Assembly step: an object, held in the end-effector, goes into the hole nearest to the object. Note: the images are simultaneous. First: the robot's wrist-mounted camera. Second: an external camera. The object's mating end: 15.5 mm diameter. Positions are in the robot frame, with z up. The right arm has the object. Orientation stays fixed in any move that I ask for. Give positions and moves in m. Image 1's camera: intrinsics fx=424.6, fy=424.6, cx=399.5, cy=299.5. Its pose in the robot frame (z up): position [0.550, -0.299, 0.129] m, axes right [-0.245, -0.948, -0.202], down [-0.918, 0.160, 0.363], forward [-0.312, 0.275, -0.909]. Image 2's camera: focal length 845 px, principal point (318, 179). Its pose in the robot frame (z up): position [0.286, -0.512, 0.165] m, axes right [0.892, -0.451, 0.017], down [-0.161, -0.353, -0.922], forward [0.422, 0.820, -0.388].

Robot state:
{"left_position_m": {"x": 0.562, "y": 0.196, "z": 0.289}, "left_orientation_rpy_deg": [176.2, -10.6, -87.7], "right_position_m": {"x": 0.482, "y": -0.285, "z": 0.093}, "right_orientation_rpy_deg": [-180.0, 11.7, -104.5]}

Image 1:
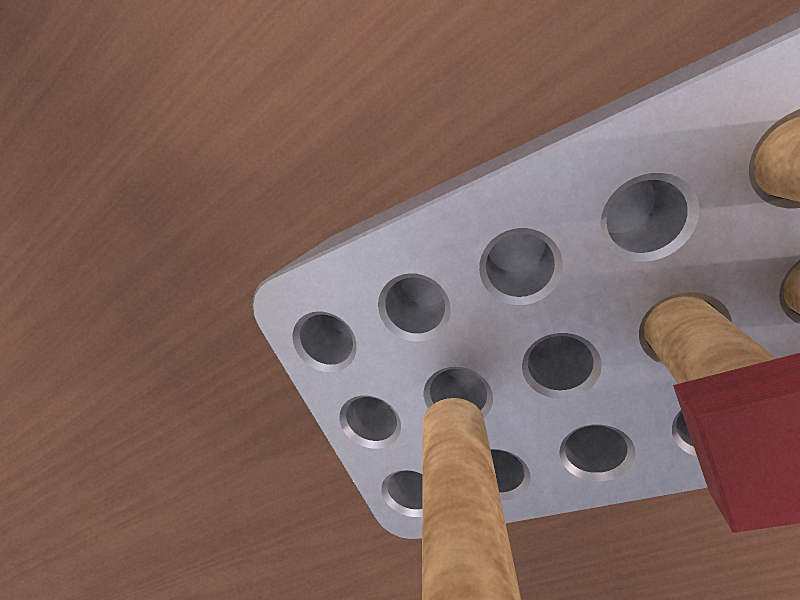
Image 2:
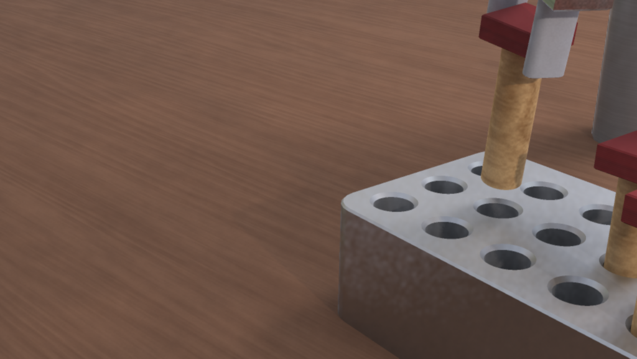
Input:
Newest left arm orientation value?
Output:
[176.2, -10.6, -87.7]
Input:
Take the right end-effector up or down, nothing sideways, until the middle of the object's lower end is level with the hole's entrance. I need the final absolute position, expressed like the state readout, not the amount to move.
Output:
{"x": 0.482, "y": -0.285, "z": 0.081}
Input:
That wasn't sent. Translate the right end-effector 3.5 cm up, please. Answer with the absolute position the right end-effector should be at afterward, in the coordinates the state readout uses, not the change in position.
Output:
{"x": 0.482, "y": -0.285, "z": 0.128}
